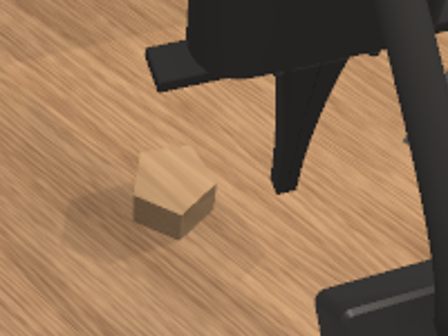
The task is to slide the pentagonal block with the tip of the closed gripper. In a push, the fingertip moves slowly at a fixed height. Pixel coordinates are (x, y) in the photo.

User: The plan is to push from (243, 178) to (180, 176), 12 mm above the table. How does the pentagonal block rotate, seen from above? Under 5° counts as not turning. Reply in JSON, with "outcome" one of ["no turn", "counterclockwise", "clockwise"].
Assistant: {"outcome": "counterclockwise"}
